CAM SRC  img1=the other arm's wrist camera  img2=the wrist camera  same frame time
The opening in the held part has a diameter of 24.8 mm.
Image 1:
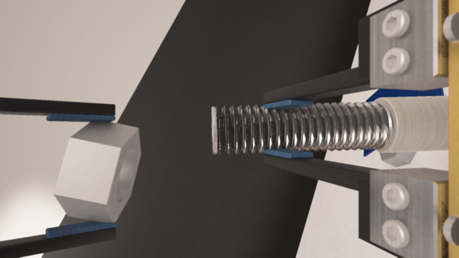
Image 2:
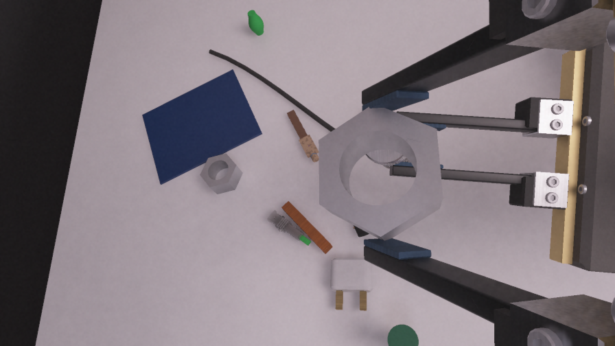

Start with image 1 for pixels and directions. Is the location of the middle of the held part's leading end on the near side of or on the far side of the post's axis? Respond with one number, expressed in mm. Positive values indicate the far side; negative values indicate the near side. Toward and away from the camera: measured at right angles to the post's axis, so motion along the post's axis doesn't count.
-2.5
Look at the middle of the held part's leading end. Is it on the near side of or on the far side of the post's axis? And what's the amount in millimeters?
near side, 2.5 mm
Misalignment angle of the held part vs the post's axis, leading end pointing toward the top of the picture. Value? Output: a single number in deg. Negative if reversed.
-14
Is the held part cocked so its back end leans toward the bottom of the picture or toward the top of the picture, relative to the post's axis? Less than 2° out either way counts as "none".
up
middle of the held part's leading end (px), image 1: (126, 175)
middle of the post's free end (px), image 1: (212, 130)
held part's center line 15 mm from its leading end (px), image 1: (93, 168)
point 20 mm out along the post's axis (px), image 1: (169, 132)
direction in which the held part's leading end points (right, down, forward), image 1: [0.98, 0.21, 0.06]
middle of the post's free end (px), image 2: (384, 139)
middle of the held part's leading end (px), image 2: (382, 181)
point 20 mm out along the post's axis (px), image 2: (380, 135)
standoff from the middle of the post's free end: 39.4 mm
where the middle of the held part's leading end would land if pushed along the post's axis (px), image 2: (390, 180)
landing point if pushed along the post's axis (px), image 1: (213, 171)
